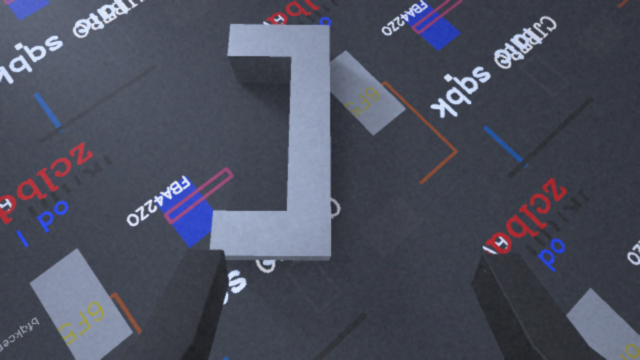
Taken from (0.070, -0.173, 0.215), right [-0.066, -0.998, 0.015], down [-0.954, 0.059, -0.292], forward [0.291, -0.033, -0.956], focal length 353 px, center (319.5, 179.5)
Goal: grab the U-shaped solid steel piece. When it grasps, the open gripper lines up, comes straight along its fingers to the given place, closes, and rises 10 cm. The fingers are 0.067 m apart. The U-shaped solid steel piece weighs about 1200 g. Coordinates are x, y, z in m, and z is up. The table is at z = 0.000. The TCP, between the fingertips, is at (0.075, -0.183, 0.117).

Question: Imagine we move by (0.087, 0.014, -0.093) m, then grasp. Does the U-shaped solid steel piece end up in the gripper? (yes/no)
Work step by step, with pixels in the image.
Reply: Open fingertips: (242, 126) and (356, 128)
Their height above the table: 0.025 m
Way in: clear.
The fingers overlap it by 0.016 m from their tips.
Width at the pads: 0.023 m
Once gripped, the pads press on it head-on.
Weight: about 1200 g
Center of mass: (292, 138)
The pads can hold that.
Answer: yes

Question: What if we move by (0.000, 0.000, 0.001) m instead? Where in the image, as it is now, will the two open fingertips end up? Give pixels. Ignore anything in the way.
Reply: (226, 266) and (477, 270)

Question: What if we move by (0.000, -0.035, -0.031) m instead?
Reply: (345, 265) and (534, 267)

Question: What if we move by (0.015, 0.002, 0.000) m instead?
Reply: (220, 212) and (459, 215)

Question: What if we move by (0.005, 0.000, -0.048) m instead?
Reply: (255, 261) and (422, 264)
